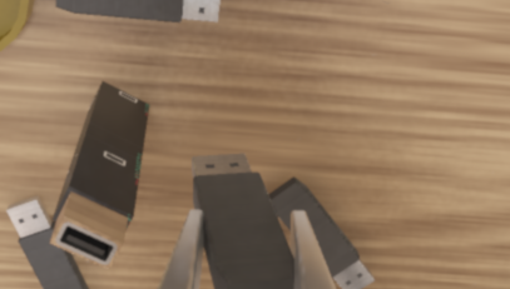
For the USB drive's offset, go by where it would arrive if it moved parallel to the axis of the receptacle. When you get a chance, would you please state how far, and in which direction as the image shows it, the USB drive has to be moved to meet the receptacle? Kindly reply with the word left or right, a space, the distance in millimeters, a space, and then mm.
left 28.3 mm

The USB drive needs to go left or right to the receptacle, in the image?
Left

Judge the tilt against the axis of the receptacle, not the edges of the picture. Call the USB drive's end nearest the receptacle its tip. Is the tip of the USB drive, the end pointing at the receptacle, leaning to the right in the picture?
No

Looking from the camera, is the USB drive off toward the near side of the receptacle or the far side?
Near side

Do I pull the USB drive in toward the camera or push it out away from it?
Push it out away from the camera, 28.2 mm.

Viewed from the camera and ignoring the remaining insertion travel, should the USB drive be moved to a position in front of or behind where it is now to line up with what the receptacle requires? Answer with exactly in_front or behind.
behind

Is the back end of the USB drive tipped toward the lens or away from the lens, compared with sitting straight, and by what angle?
Away from the lens, 3°

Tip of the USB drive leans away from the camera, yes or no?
No

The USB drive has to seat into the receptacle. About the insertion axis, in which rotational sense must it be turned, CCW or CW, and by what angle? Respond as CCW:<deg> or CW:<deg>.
CW:29
